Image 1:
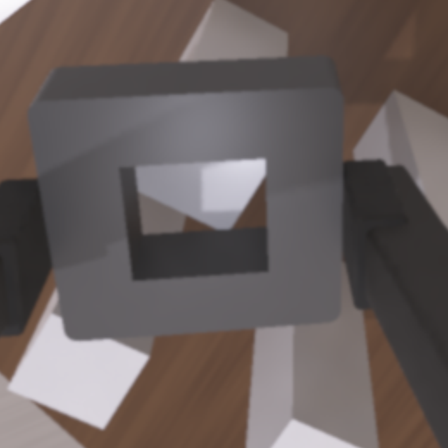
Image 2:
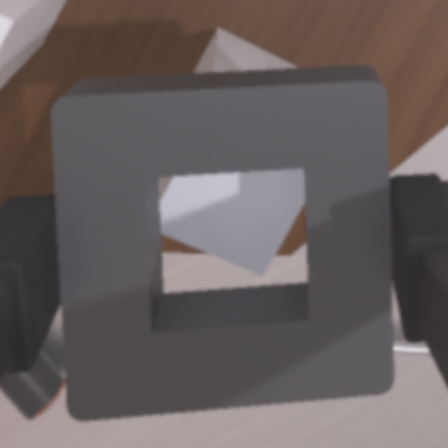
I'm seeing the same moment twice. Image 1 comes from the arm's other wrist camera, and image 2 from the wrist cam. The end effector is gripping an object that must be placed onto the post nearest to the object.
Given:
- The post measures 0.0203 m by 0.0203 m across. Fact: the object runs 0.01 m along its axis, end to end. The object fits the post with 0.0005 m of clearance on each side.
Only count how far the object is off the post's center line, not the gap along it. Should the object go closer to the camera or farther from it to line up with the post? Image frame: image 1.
Farther
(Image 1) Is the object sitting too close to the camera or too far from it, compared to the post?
Too close
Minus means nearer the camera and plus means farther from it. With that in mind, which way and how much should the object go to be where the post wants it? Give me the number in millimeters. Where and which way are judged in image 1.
+1.0 mm
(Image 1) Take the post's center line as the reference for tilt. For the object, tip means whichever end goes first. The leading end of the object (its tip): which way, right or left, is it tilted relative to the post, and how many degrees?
Left, 5°
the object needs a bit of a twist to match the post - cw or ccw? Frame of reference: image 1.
cw
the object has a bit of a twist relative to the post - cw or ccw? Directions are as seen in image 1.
ccw
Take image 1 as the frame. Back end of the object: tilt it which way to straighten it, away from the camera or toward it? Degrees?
Toward the camera, 3°
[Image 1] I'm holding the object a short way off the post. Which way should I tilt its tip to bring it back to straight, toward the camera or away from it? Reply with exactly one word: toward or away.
away
